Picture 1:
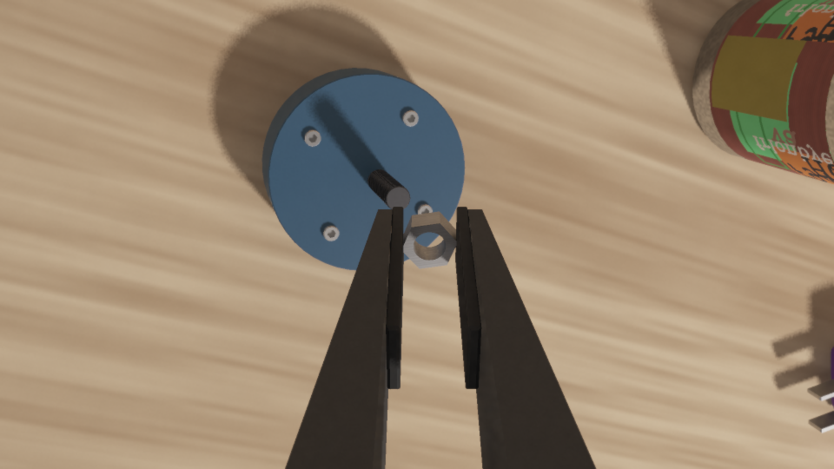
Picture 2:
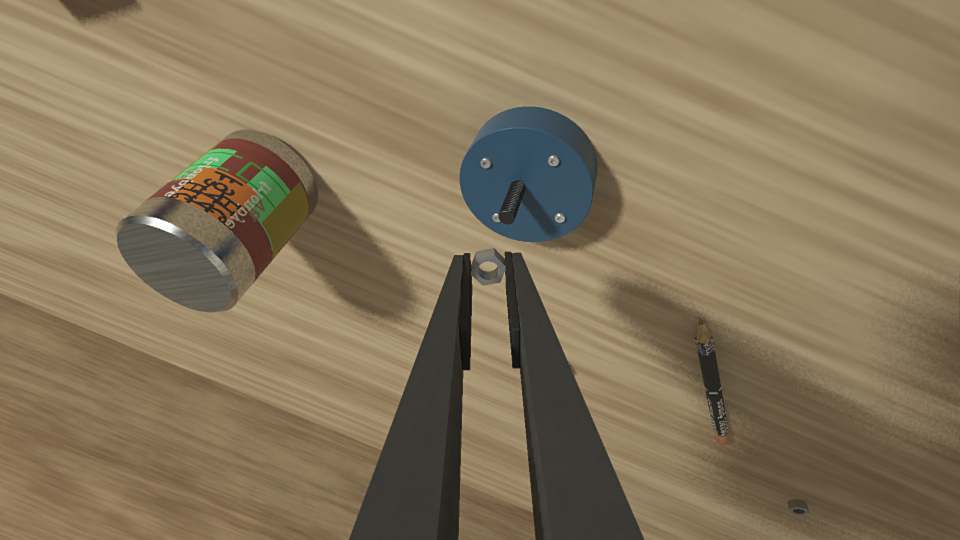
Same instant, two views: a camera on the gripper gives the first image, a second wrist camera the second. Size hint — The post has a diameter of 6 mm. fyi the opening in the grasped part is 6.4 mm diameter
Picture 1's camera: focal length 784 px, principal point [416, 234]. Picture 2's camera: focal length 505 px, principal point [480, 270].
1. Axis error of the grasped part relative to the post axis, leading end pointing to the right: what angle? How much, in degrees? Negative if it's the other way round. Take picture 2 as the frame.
-11
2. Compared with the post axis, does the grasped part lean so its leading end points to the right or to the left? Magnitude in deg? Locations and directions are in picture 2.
left, 11 degrees
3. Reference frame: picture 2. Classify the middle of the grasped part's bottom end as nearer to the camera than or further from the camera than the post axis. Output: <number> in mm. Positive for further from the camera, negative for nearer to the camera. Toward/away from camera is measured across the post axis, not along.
-1.1
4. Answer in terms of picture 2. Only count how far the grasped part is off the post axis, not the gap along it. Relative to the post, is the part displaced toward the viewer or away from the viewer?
Toward the viewer
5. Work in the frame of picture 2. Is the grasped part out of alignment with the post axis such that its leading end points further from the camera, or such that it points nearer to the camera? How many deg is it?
further, 18 degrees
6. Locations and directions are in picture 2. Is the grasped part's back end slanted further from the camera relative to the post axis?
no
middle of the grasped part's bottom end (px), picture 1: [429, 233]
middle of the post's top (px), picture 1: [398, 198]
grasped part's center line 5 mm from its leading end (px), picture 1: [429, 246]
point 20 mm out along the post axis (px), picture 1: [422, 221]
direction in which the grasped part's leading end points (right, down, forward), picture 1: [0.00, -0.50, 0.87]
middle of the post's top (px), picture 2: [506, 218]
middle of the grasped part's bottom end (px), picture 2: [488, 262]
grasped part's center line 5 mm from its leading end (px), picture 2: [488, 270]
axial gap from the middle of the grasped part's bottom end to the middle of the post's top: 24.5 mm
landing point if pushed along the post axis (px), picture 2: [506, 215]
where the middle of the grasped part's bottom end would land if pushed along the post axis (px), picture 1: [398, 203]
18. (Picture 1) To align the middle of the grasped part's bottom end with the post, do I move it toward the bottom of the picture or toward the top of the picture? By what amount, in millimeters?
up, 1.2 mm
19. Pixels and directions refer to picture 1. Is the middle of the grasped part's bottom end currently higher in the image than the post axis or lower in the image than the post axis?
lower
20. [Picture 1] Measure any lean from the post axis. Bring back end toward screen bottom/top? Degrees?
Toward screen top, 13°
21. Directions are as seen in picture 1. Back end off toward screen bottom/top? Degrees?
Toward screen bottom, 13°
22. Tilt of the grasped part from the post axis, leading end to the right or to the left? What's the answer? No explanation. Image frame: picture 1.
right
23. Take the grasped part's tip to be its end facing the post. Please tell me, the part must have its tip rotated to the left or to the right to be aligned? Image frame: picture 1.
To the left.
